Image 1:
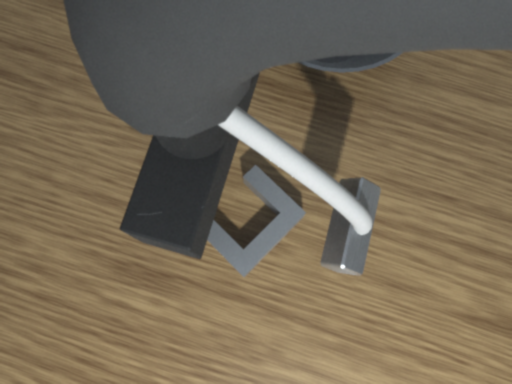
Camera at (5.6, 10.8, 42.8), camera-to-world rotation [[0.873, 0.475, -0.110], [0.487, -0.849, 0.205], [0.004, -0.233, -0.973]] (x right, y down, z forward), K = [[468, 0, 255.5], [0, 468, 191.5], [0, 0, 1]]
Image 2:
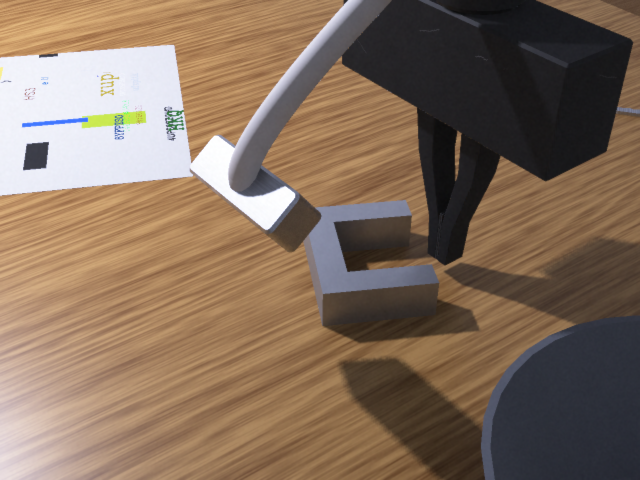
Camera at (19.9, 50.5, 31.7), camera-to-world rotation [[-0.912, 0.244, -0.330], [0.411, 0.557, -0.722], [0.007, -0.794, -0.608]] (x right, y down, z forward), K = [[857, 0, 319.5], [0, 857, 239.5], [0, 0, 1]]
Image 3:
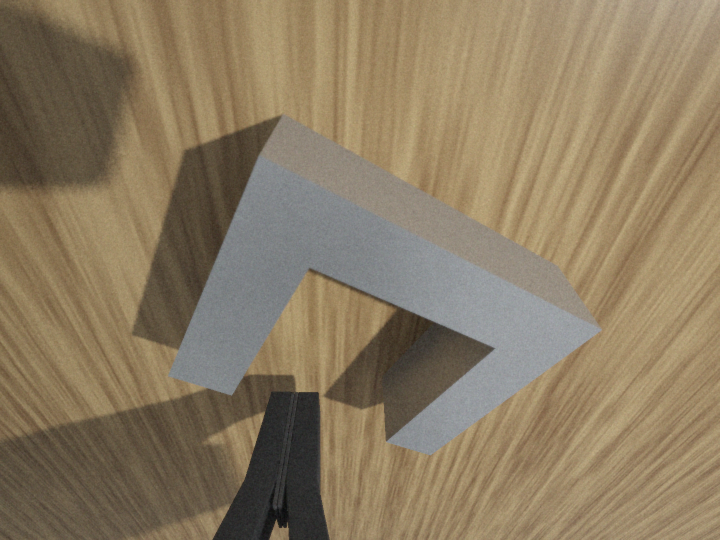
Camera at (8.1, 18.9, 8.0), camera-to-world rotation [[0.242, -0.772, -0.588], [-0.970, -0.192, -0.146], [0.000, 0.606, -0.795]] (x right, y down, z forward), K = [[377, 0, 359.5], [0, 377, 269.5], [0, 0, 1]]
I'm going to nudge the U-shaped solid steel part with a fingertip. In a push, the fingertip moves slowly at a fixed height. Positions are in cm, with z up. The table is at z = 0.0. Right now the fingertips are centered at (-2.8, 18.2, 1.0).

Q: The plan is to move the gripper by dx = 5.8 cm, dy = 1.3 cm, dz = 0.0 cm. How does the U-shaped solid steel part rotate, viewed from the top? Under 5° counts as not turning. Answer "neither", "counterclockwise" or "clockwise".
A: clockwise
